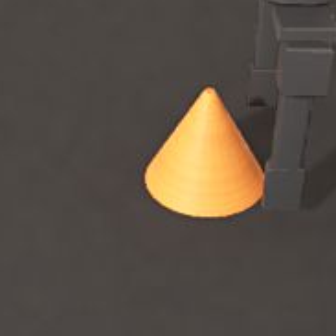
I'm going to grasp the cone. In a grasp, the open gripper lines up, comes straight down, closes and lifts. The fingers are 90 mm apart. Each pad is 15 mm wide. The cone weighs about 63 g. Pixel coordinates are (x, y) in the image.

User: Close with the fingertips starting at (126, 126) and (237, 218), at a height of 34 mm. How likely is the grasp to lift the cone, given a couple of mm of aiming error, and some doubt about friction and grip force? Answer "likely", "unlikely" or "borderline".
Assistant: unlikely
